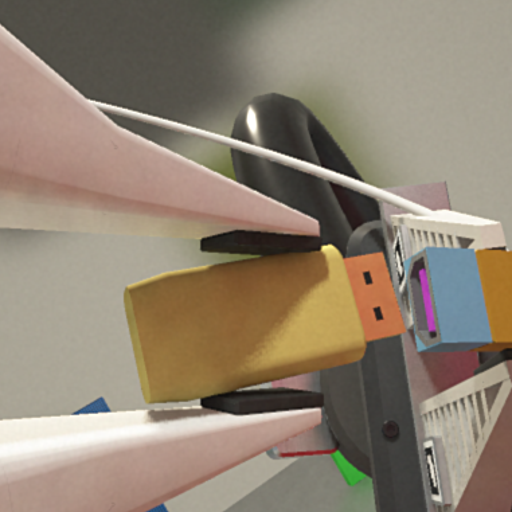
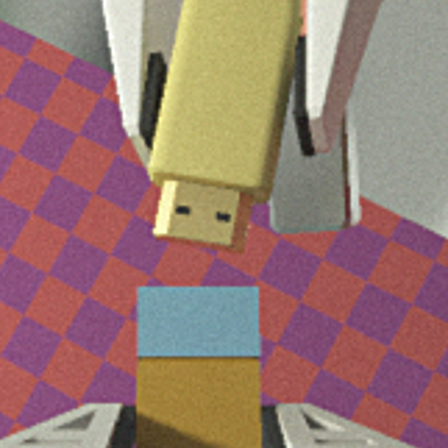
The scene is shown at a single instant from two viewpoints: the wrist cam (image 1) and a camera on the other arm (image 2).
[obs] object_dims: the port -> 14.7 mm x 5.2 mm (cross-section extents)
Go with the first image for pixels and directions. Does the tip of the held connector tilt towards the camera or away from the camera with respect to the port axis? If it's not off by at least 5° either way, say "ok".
ok
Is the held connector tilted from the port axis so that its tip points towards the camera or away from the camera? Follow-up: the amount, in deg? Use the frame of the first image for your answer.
away, 0.9°
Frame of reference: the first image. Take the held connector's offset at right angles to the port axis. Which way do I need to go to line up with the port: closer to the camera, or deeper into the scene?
Deeper into the scene.
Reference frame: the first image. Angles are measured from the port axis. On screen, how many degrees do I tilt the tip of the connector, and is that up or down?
11.1°, down
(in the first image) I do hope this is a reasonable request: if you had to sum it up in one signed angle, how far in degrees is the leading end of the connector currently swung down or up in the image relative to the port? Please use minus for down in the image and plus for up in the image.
+11.1°
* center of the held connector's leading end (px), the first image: (388, 294)
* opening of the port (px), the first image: (422, 299)
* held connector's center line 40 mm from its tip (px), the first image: (158, 340)
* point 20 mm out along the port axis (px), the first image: (319, 297)
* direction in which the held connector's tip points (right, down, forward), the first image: [0.93, -0.17, 0.32]
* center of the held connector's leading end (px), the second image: (198, 244)
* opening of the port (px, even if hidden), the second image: (198, 292)
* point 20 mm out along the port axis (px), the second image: (198, 165)
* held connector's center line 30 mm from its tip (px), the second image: (233, 63)
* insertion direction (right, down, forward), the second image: [0.00, 0.98, -0.21]
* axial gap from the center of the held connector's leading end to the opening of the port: 8 mm
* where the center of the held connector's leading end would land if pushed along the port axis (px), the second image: (198, 296)
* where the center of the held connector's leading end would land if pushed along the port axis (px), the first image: (430, 295)
